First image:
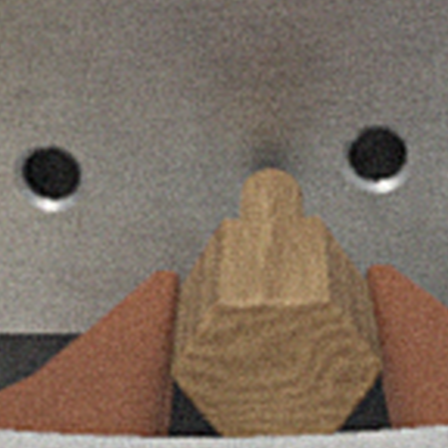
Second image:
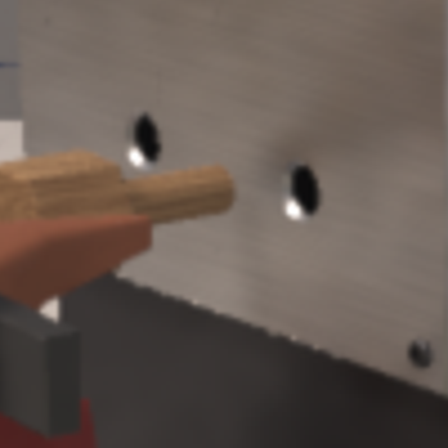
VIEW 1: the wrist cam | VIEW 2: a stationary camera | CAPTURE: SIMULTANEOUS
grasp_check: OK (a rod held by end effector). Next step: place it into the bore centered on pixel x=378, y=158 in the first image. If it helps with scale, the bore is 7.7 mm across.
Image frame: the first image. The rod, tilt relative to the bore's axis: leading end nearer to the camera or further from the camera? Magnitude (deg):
nearer, 0.5 degrees
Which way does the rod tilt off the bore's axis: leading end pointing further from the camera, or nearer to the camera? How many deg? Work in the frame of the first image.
nearer, 0.5 degrees
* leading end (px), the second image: [225, 187]
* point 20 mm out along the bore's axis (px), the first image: [400, 228]
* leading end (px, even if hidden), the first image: [271, 193]
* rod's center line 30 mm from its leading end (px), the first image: [275, 323]
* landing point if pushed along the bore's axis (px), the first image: [271, 179]
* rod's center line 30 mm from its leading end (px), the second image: [61, 217]
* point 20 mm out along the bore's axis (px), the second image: [194, 209]
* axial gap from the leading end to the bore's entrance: 4.3 mm
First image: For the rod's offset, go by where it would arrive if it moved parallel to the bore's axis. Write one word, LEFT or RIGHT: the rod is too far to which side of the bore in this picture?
LEFT
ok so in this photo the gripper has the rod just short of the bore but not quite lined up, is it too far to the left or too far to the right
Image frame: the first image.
too far to the left
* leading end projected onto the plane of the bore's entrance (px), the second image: [247, 184]
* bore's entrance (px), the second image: [300, 190]
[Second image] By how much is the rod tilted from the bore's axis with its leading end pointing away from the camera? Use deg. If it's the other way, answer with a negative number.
-0.6
